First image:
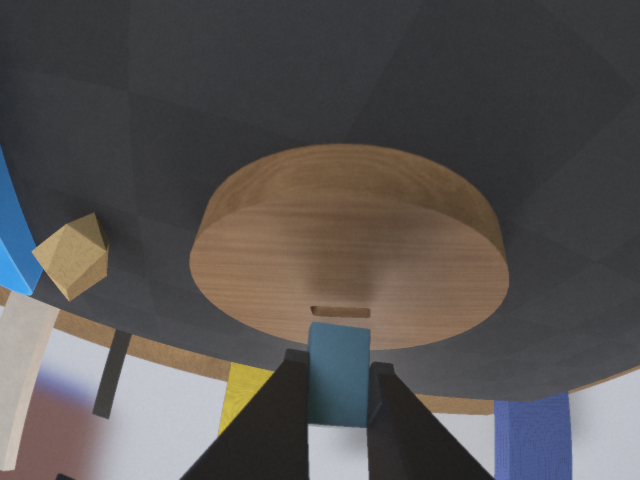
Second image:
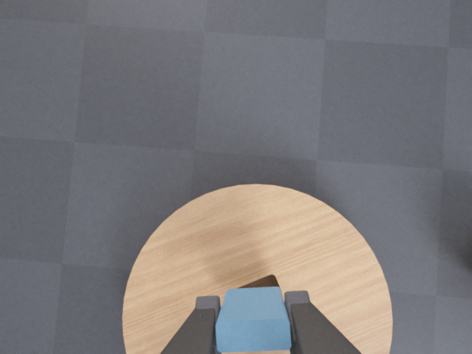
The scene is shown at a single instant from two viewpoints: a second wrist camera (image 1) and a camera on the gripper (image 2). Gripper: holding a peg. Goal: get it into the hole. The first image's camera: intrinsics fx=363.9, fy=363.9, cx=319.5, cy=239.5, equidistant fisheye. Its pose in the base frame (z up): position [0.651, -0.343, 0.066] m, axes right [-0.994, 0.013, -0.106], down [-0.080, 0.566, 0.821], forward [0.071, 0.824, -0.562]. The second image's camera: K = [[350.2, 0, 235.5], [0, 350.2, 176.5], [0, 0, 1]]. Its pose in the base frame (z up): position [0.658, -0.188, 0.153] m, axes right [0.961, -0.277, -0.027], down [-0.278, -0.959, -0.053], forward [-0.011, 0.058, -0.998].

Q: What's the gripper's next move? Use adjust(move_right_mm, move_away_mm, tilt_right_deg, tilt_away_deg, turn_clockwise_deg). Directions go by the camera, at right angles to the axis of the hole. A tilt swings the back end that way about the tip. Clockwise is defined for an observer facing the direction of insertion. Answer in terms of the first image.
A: adjust(-0.1, 0.0, -2, 0, -19)
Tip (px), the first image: (339, 329)
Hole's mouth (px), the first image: (340, 312)
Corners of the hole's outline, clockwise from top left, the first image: (309, 305), (370, 308), (370, 318), (313, 315)
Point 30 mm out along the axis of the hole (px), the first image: (332, 397)
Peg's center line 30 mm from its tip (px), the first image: (333, 417)
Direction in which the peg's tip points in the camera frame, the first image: [0.08, -0.83, 0.56]
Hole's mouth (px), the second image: (253, 294)
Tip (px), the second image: (253, 299)
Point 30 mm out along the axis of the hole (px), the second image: (255, 322)
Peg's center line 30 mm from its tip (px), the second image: (253, 331)
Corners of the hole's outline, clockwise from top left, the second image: (224, 293), (274, 273), (283, 295), (232, 315)
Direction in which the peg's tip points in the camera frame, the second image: [0.06, 0.05, 1.00]
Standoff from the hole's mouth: 6 mm
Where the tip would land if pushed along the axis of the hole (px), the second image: (253, 294)
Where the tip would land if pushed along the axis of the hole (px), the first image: (341, 312)
